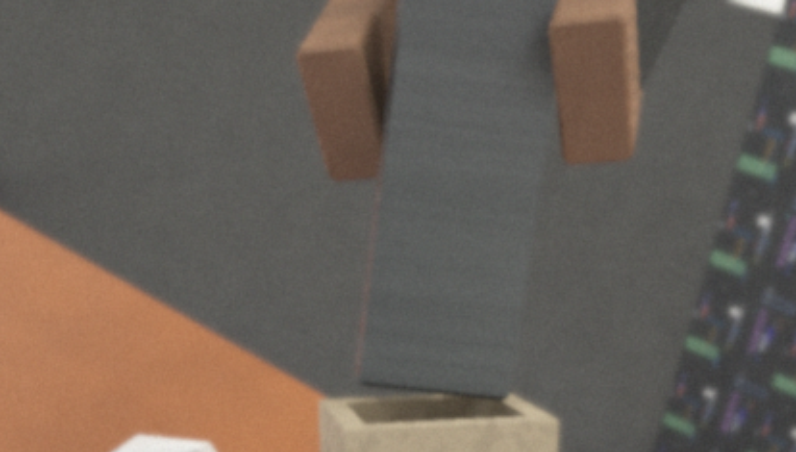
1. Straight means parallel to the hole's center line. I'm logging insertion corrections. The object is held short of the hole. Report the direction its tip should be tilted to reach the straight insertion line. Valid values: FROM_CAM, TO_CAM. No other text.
FROM_CAM
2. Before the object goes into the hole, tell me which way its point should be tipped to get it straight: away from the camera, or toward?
Away
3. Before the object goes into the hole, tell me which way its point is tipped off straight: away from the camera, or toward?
Toward
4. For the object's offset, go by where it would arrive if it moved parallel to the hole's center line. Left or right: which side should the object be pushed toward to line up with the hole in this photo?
right
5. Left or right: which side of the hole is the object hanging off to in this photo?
left
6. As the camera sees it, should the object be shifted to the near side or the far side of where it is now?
the near side
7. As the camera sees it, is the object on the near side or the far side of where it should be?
the far side
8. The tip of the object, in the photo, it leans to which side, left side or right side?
left
